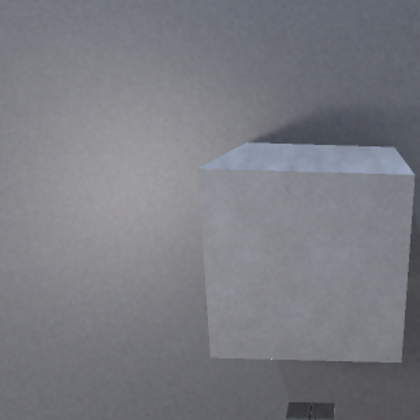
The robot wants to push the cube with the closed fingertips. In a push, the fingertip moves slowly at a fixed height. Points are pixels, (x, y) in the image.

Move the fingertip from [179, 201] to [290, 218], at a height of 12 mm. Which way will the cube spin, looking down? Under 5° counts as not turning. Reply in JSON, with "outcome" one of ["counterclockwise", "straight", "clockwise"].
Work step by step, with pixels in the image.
In the image, it goes mostly right.
The center of mass is at [314, 238]. Projected to the push's height, it's at [317, 225].
The push's line passes through the center of mass.
Pushing right, through the center of mass, slides it with almost no turn.
Answer: {"outcome": "straight"}
